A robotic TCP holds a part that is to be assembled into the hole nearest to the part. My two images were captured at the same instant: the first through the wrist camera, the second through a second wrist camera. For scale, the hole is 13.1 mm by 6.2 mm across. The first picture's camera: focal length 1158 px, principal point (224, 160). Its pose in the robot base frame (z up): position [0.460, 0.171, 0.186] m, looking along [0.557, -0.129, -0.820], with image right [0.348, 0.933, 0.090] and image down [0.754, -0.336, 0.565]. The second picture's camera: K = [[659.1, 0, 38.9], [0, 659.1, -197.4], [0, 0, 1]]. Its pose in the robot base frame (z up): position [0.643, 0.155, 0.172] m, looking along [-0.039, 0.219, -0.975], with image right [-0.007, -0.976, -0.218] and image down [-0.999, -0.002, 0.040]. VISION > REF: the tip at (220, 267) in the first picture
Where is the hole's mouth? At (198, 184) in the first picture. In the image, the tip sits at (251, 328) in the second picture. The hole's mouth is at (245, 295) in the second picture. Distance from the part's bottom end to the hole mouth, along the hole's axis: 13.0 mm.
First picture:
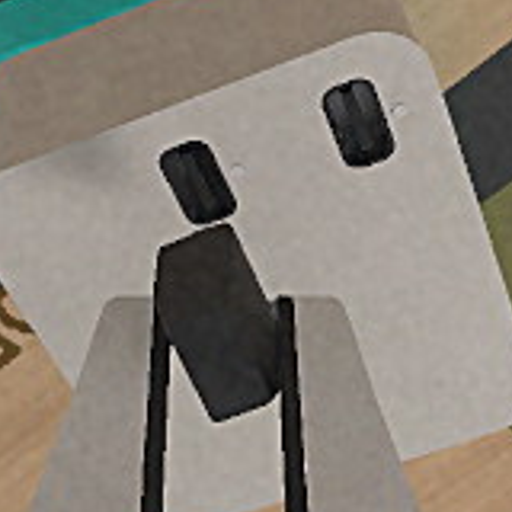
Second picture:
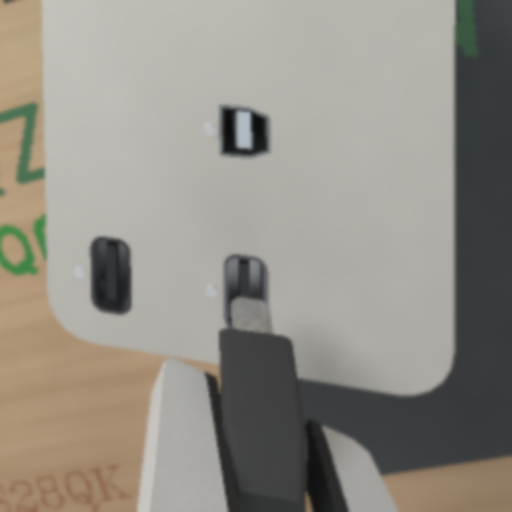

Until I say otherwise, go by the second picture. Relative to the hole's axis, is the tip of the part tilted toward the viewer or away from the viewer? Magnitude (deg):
toward, 13.6°
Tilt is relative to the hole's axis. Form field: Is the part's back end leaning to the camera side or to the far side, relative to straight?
The back end leans 13.6° to the far side.
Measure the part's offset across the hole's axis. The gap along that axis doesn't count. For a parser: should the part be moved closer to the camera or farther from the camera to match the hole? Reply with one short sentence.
It should be moved farther from the camera.
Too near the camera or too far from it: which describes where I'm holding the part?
Too near the camera.
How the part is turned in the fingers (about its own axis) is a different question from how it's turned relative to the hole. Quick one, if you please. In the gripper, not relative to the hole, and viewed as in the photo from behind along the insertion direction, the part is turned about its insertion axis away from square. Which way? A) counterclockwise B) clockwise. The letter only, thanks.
A
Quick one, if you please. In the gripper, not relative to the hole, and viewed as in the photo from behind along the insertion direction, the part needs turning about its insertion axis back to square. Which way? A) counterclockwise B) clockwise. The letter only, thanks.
B
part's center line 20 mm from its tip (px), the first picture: (220, 345)
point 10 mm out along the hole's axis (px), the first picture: (203, 227)
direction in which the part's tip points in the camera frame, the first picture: [0.00, -0.37, 0.93]
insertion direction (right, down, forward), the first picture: [-0.09, -0.56, 0.82]
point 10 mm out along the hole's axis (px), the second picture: (251, 342)
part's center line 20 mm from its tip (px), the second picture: (266, 487)
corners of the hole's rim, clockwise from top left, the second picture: (227, 256), (263, 261), (264, 334), (228, 328)
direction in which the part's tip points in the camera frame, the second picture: [0.21, -0.27, 0.94]
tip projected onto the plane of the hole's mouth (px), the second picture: (244, 268)
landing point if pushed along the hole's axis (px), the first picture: (212, 208)
